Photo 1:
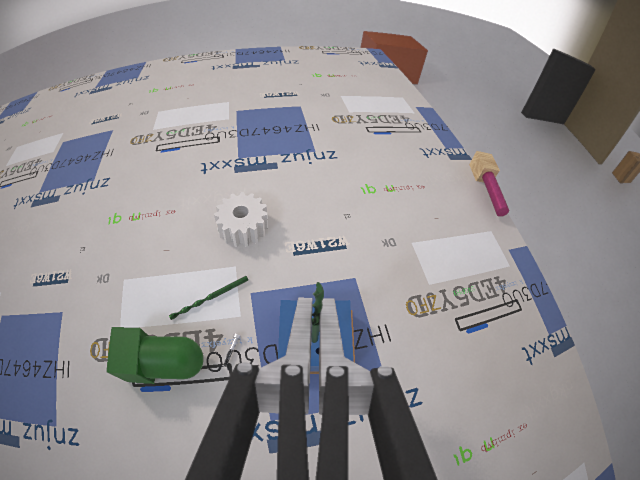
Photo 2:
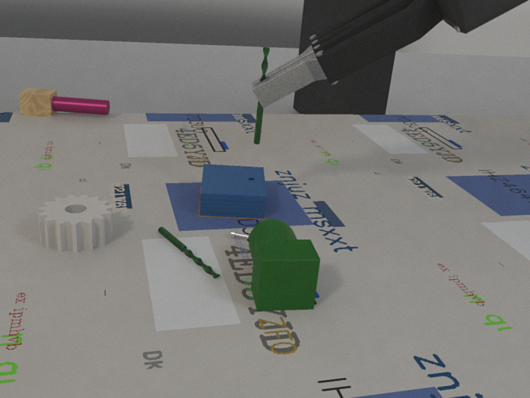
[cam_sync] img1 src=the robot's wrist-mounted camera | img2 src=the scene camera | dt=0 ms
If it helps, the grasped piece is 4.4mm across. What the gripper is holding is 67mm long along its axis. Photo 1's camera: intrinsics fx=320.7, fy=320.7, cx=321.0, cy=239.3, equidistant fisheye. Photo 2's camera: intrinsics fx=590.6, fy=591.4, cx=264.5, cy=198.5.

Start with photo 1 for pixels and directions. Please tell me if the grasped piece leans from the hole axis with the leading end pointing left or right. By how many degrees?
1° left
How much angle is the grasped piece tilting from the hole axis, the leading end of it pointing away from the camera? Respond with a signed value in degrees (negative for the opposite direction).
+1
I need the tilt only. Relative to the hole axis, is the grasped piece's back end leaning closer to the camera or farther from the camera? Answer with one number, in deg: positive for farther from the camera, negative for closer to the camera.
-1
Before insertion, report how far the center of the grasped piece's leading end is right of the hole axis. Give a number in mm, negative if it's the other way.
-3.2
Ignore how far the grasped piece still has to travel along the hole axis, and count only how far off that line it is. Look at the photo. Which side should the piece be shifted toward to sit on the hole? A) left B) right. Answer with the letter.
B
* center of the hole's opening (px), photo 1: [319, 351]
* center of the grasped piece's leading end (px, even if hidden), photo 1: [314, 339]
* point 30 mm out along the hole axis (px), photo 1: [320, 336]
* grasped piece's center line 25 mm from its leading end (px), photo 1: [315, 324]
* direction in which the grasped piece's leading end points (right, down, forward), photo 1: [-0.05, 0.56, 0.83]
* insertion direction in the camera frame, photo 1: [-0.02, 0.58, 0.82]
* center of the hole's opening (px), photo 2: [251, 179]
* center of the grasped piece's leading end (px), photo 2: [256, 143]
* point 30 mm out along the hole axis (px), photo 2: [254, 140]
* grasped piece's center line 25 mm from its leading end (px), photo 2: [260, 109]
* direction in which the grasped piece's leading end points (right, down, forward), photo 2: [-0.10, 0.89, 0.45]
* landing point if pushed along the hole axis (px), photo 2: [253, 181]
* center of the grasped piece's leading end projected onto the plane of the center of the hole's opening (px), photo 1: [314, 353]
